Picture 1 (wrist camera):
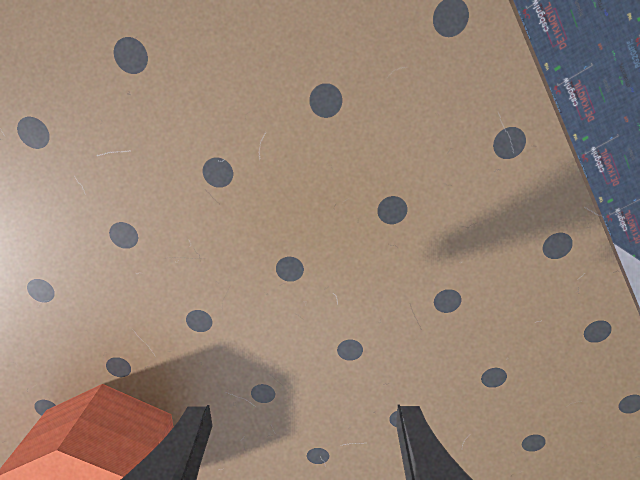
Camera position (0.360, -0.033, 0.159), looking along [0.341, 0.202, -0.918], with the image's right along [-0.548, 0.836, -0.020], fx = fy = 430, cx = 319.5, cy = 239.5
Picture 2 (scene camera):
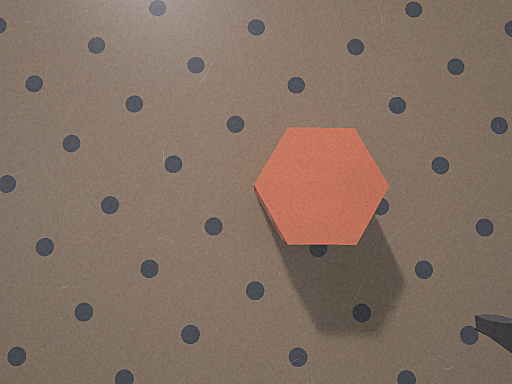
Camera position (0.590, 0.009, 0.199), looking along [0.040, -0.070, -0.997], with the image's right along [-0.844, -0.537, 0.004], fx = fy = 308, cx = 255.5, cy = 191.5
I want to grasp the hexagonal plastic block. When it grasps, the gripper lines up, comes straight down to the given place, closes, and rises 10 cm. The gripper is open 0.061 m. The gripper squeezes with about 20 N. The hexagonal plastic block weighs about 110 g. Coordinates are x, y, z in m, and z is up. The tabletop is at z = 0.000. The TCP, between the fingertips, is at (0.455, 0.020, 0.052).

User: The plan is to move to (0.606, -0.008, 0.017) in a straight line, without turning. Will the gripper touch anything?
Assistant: Yes.
